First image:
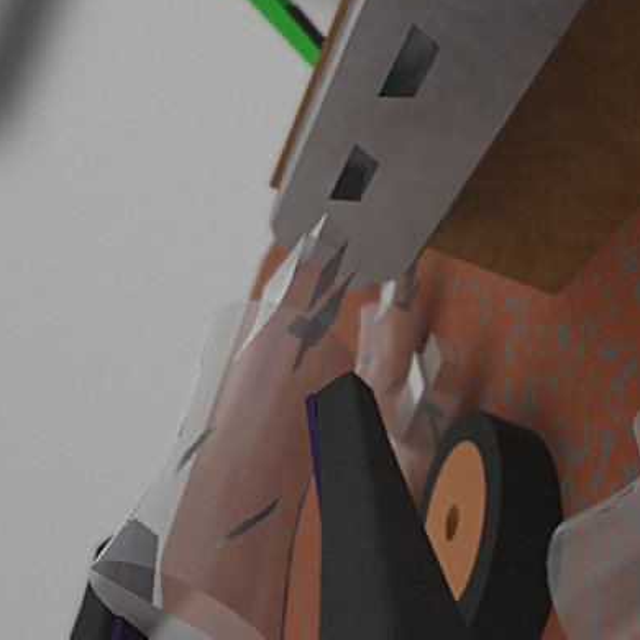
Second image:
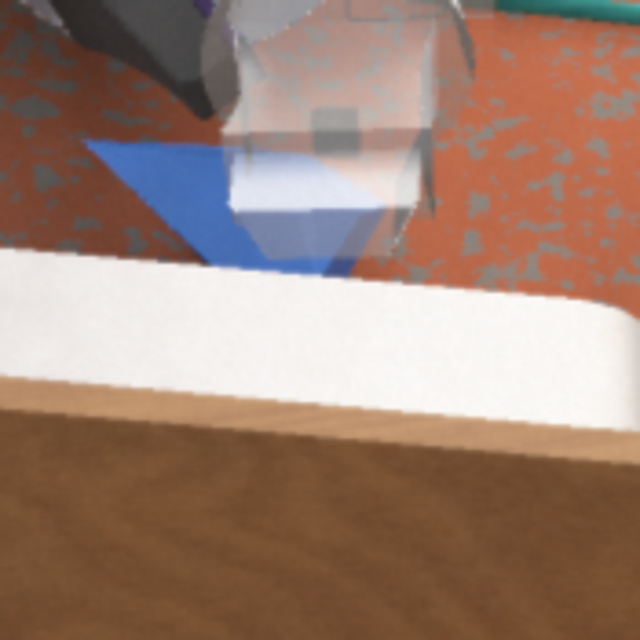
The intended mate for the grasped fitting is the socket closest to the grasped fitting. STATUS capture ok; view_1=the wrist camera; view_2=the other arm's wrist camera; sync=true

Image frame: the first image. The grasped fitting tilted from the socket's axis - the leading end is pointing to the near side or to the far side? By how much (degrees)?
far side, 1°

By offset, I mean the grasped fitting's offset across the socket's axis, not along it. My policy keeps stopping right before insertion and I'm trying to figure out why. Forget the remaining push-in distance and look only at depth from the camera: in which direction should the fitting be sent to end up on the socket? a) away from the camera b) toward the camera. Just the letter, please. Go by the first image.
a

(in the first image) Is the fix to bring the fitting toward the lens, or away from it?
Away from the lens, 1.2 mm.

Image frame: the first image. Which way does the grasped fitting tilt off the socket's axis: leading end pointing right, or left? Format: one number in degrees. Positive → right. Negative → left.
+5

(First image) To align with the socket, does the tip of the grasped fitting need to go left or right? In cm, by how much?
right, 0.34 cm

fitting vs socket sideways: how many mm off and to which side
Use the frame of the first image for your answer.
3.4 mm, left

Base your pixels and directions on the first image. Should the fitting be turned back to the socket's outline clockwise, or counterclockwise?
counterclockwise

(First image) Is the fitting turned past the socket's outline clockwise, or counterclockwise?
clockwise
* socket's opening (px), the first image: (355, 177)
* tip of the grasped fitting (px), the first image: (322, 243)
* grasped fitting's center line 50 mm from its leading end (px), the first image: (222, 512)
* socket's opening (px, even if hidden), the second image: (320, 396)
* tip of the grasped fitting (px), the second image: (325, 233)
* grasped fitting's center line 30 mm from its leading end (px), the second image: (339, 36)
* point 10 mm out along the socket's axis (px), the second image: (325, 329)
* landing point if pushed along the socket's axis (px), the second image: (315, 363)
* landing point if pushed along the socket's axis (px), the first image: (340, 169)
